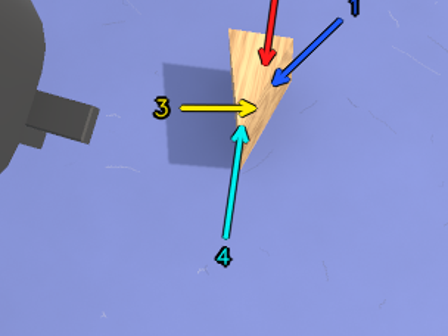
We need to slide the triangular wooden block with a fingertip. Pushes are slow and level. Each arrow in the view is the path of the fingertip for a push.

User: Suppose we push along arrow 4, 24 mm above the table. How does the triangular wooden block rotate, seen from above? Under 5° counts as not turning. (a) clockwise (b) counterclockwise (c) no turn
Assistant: c
